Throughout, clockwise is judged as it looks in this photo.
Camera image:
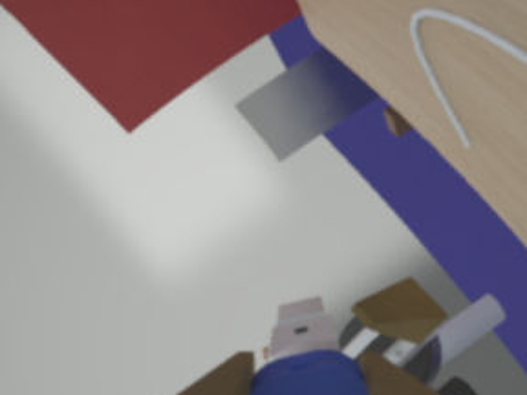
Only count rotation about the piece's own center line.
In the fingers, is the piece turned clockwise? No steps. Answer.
no
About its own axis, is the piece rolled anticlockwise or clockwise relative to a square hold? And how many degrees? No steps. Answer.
anticlockwise, 13 degrees
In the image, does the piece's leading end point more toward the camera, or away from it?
away
